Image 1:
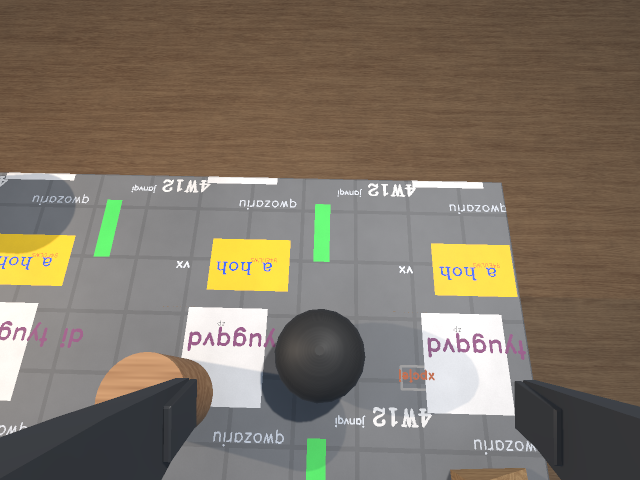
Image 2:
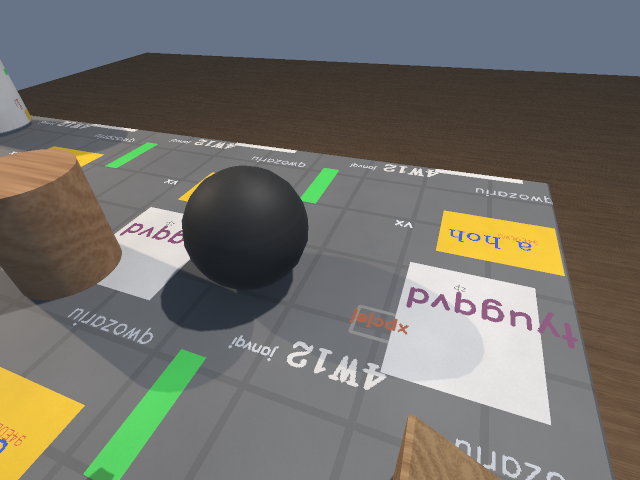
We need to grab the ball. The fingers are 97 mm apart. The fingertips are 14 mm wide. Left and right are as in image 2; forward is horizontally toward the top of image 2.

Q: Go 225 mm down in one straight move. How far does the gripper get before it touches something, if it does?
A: About 196 mm
